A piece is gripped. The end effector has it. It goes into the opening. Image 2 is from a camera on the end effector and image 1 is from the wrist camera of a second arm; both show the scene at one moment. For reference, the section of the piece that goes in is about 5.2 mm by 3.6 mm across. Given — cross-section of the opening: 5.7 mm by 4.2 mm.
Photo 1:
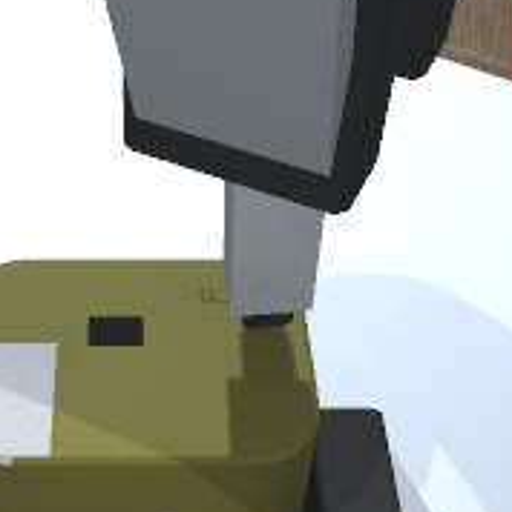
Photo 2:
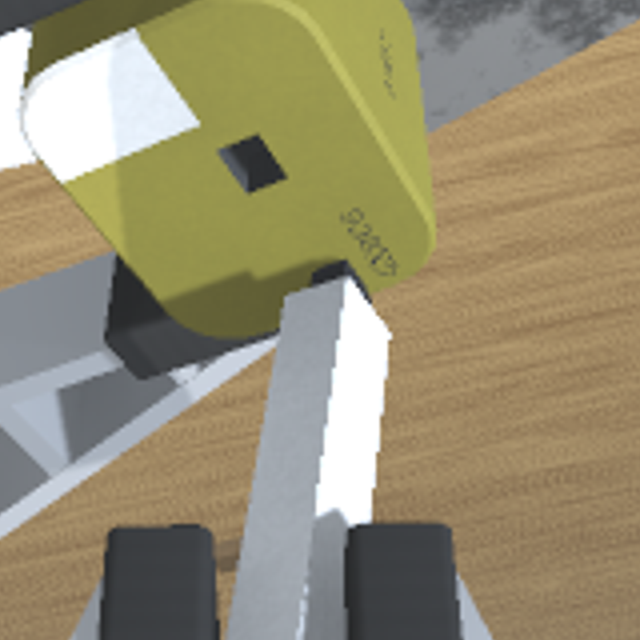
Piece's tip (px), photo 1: (264, 318)
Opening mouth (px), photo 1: (115, 330)
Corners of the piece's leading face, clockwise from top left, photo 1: (246, 310), (279, 307), (282, 326), (249, 329)
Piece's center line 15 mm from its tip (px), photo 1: (271, 225)
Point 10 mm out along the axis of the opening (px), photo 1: (114, 261)
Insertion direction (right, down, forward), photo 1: [0.00, 0.71, 0.70]
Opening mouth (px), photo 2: (252, 164)
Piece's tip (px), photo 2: (343, 274)
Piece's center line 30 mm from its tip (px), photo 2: (307, 534)
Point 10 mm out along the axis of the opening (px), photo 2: (252, 242)
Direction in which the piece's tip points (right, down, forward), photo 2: [0.11, -0.74, 0.66]
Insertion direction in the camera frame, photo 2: [-0.03, -0.74, 0.67]
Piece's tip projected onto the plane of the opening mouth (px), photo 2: (343, 271)
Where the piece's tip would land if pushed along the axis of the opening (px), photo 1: (264, 320)
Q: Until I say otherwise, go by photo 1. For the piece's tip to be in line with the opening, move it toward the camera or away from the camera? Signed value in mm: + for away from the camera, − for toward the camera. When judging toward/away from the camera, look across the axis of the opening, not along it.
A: -2.6
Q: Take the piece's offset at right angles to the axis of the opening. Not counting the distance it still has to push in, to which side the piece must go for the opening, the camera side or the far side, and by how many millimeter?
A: To the camera side, 2.6 mm.
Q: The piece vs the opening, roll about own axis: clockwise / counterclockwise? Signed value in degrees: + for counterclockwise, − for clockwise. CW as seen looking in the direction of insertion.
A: 3
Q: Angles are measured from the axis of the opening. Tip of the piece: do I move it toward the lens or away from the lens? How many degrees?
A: Toward the lens, 7°
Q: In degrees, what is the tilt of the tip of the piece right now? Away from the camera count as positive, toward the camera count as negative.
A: +7°
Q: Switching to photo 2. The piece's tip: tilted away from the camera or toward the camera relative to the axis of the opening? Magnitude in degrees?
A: 0°
